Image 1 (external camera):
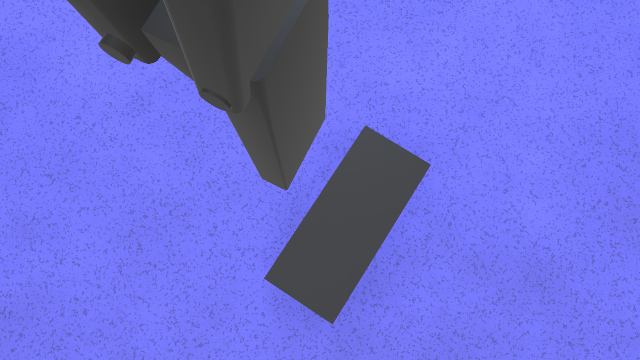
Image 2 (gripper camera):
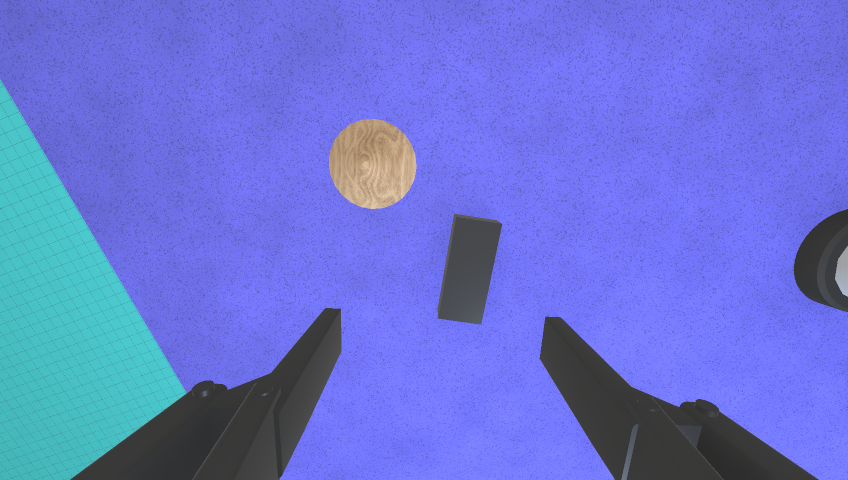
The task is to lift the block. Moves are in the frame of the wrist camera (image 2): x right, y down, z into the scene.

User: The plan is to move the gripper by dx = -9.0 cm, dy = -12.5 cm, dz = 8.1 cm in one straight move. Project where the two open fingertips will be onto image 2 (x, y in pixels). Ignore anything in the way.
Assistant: (241, 115) and (368, 121)

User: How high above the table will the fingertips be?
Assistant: 4.3 cm

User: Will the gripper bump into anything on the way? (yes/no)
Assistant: no

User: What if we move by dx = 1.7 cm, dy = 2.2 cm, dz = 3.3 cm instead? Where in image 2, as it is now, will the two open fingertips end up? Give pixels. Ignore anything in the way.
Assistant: (388, 353) and (549, 360)

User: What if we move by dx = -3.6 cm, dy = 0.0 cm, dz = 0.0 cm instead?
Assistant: (257, 330) and (458, 338)
